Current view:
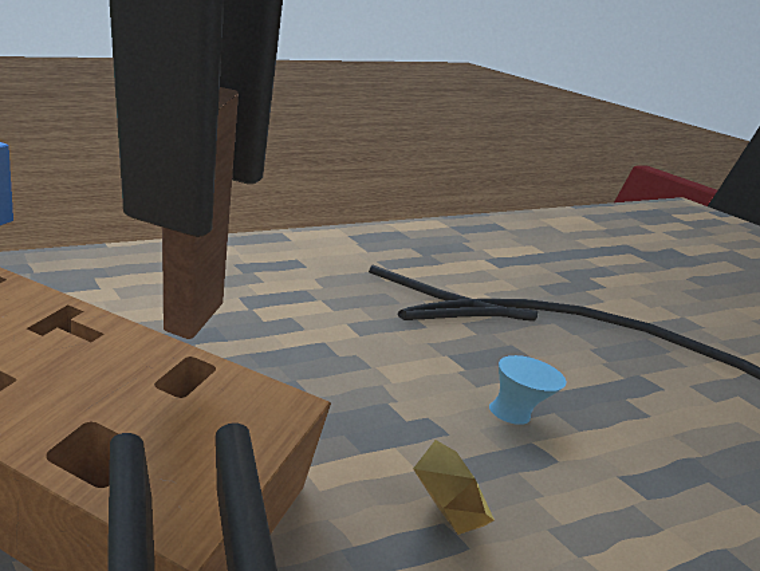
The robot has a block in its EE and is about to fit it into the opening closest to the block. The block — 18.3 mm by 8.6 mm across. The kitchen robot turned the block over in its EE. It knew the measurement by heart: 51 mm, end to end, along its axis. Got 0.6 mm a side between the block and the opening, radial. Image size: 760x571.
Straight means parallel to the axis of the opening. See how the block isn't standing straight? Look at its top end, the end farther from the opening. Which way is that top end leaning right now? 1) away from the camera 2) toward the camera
2
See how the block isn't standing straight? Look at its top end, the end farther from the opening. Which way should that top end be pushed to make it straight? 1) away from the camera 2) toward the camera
1
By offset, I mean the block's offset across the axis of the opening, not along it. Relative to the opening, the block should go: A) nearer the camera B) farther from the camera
A
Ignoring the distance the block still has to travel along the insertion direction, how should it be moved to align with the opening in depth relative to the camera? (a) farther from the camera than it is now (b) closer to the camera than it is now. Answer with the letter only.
b
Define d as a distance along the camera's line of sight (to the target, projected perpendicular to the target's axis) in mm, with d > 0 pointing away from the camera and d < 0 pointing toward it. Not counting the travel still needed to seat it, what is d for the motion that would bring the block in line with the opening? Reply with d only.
-1
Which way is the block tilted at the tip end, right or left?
Right
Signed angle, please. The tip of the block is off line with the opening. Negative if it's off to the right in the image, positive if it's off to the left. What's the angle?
-5°
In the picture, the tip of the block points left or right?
right
